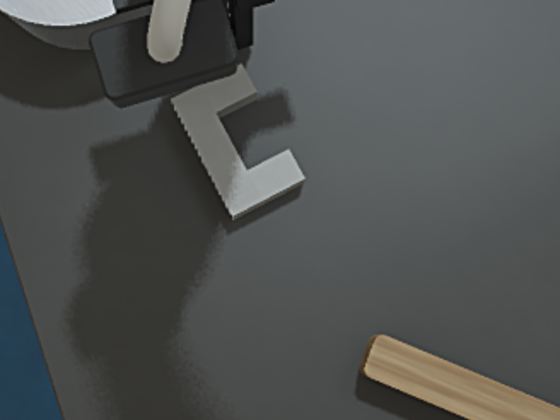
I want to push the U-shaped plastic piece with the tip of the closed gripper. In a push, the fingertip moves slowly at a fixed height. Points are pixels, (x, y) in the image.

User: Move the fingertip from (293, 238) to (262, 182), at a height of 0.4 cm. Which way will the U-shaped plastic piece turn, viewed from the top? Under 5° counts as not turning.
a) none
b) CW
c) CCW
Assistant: a
